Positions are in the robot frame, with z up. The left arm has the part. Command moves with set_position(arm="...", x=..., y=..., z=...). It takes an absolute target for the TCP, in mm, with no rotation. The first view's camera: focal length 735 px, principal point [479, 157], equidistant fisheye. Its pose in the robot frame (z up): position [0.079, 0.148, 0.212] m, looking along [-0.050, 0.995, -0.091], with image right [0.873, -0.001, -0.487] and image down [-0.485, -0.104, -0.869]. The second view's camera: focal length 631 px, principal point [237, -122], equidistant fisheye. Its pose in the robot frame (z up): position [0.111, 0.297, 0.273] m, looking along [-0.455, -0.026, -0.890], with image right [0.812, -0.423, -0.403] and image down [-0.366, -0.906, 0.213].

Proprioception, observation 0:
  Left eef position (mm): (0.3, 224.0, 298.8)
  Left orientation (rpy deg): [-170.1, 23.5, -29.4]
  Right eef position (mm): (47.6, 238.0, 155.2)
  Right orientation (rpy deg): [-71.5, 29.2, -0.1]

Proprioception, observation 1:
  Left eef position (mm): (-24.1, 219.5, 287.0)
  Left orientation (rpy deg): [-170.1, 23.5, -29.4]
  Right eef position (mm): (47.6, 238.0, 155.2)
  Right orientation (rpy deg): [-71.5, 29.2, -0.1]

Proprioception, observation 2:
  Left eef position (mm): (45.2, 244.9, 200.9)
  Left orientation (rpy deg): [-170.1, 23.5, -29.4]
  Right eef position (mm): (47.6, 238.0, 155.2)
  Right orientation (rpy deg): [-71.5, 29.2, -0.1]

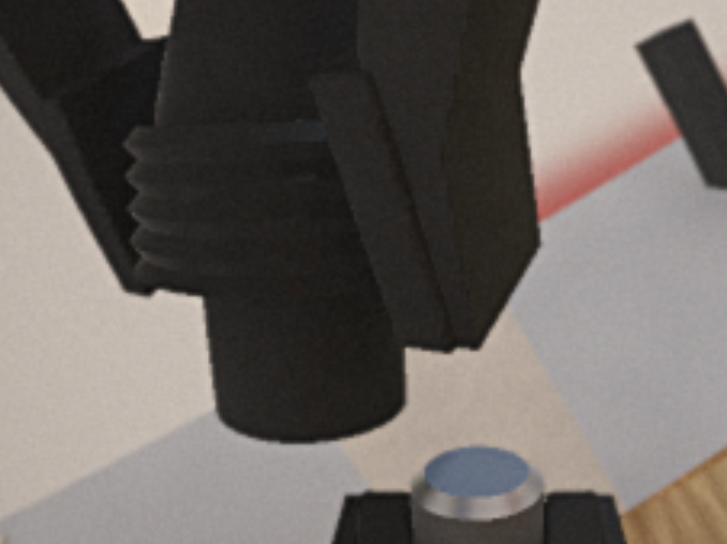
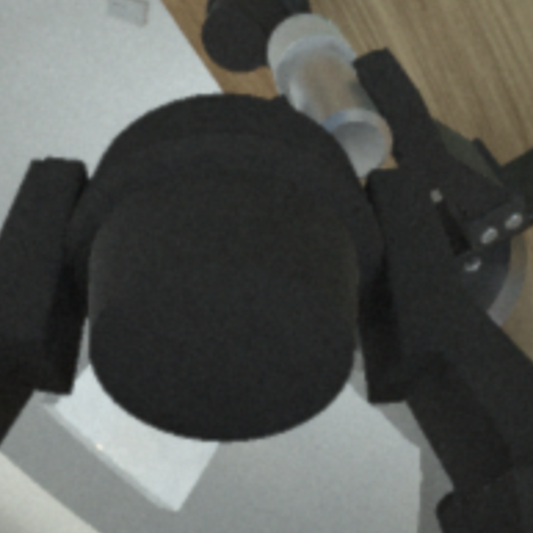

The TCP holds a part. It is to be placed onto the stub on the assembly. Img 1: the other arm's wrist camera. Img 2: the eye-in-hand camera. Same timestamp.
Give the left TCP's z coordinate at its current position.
200.9
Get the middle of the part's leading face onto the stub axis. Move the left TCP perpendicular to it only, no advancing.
set_position(arm="left", x=66.0, y=234.0, z=189.8)
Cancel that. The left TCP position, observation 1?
(-24.1, 219.5, 287.0)
